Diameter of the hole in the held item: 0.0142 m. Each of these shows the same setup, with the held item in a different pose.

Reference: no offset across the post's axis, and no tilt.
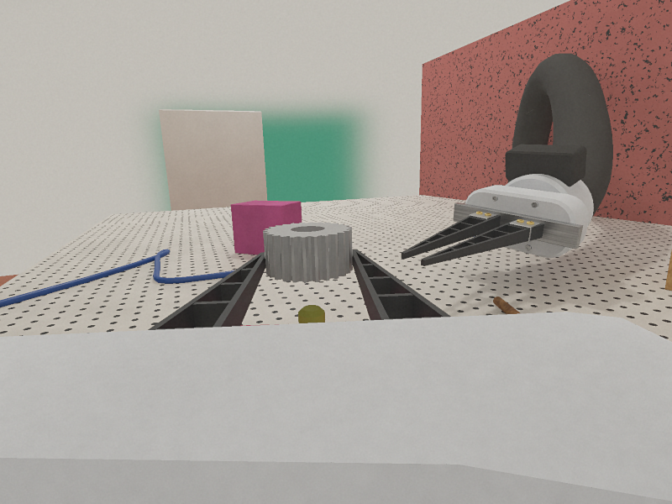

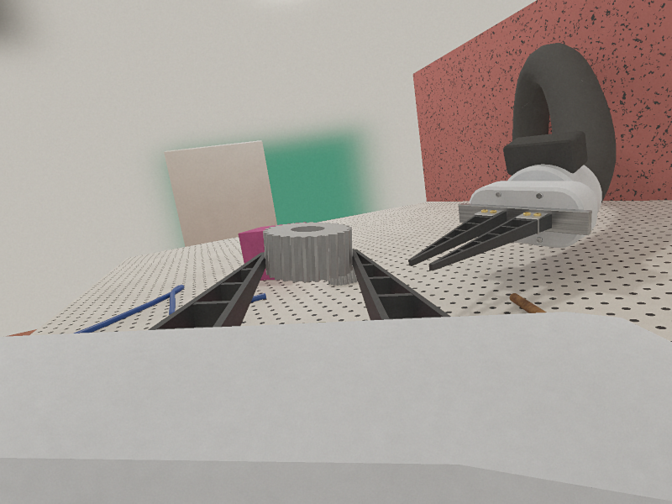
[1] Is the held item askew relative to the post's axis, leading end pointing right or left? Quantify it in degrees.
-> Left, 7 deg
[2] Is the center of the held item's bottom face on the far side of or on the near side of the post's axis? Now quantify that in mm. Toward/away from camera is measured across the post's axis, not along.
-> Far side, 2.3 mm
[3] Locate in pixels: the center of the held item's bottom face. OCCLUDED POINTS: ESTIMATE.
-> (309, 269)

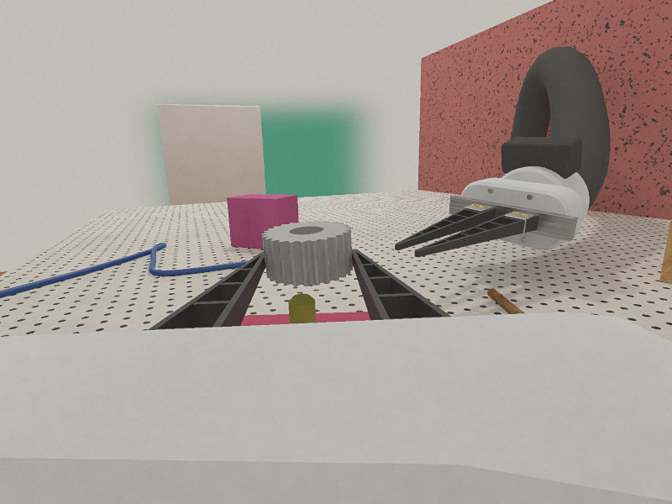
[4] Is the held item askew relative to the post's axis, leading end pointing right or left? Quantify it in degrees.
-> Right, 2 deg
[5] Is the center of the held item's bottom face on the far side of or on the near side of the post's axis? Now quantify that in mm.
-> Near side, 0.9 mm
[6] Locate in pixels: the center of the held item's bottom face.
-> (309, 270)

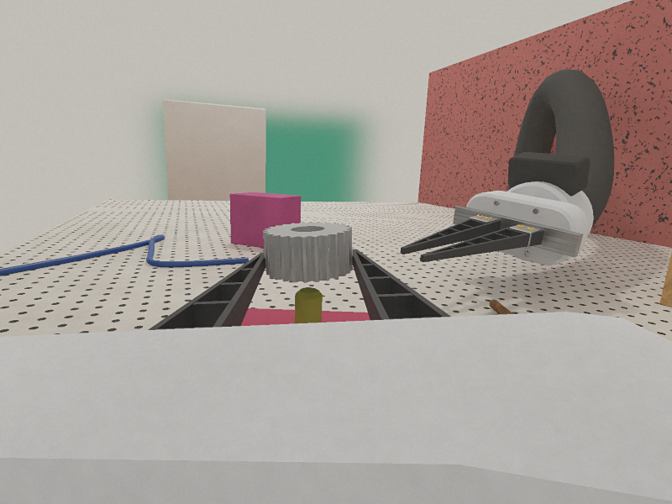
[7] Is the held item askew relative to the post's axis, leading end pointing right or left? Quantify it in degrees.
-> Right, 4 deg
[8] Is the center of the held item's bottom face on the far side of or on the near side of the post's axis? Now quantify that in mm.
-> Far side, 1.6 mm
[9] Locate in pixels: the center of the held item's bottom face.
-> (309, 269)
